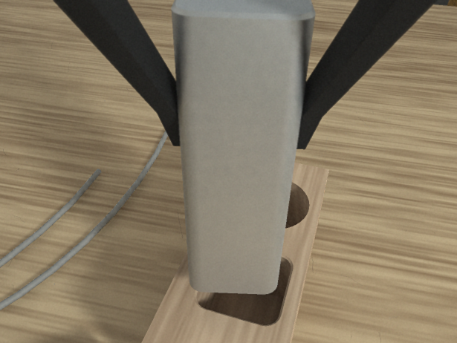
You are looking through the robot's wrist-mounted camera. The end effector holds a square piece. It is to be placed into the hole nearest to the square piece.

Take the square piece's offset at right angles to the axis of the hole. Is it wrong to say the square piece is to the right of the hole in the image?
Yes
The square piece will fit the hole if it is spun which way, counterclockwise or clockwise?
clockwise
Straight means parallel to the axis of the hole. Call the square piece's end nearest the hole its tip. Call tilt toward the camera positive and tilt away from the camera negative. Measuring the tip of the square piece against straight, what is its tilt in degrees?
+3°
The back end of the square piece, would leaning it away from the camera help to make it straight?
No
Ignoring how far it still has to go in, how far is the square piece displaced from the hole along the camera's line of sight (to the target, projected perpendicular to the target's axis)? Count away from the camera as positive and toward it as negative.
+1.9 mm
